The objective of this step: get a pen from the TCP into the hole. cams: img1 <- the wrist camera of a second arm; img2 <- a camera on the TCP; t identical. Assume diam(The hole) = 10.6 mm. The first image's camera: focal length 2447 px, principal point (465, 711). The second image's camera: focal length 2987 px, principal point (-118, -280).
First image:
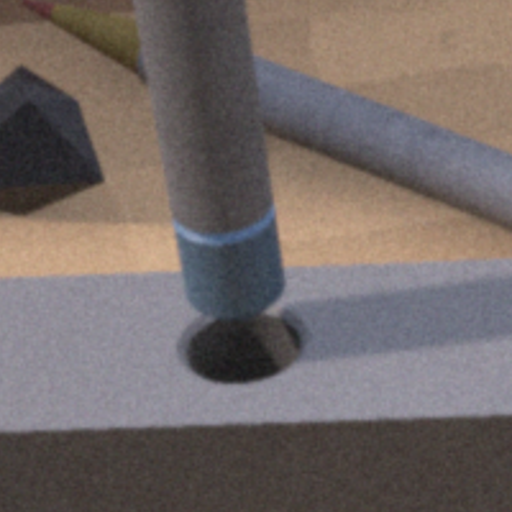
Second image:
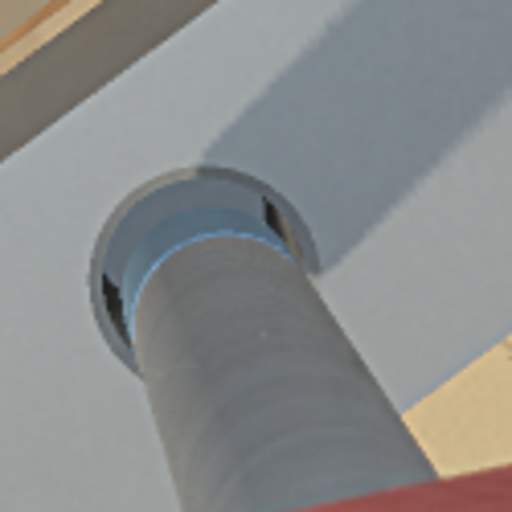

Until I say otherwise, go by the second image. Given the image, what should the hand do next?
It's lined up and straight, so push it straight in.
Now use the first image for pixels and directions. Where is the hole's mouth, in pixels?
(242, 342)
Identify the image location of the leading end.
(236, 296)
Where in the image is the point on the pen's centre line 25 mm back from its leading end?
(197, 50)
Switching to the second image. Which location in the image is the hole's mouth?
(205, 282)
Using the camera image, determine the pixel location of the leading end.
(210, 292)
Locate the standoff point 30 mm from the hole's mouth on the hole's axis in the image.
(265, 411)
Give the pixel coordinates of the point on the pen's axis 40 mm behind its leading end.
(303, 491)
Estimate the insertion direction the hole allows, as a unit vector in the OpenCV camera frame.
[0.02, 0.01, 1.00]
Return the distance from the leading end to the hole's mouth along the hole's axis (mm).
4.8 mm
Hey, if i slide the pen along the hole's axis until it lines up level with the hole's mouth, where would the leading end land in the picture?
(202, 275)
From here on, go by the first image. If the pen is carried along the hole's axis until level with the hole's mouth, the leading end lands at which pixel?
(243, 339)
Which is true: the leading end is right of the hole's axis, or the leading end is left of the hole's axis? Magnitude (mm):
Right, 0.1 mm
